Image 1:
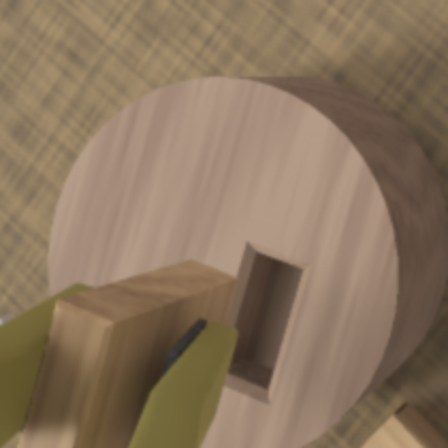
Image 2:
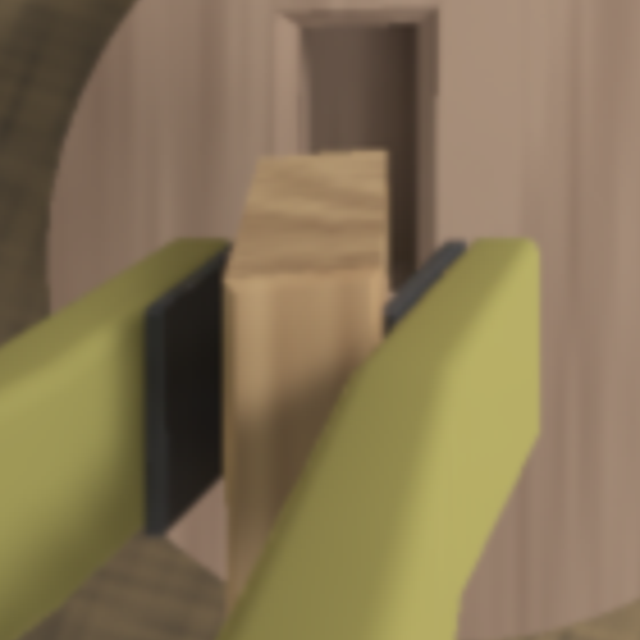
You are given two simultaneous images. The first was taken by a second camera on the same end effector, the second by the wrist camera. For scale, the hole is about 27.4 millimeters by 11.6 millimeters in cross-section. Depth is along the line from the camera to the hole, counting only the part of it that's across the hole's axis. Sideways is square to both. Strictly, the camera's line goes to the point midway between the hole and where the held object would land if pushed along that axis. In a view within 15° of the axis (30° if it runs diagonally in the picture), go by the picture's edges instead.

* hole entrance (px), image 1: (258,322)
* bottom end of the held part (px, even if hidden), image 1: (198,335)
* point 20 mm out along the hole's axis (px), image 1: (213,346)
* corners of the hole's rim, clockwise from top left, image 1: (252,252), (300,270), (264,393), (217,373)
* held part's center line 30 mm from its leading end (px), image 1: (95,379)
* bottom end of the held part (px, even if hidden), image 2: (324,302)
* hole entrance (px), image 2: (356,164)
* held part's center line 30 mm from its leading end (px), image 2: (309,421)
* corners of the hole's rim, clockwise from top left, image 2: (296,30), (417,26), (415,297), (295,304)
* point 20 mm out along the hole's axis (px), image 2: (339,218)
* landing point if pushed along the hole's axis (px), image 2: (351,212)
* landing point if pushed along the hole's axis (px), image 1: (266,301)

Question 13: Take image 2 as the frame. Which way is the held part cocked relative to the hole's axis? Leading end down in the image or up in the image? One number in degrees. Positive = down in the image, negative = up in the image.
1

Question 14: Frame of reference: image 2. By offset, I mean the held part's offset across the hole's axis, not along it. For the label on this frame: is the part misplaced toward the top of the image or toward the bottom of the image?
Bottom

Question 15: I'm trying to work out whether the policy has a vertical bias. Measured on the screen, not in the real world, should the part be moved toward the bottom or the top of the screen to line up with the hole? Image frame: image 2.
Top
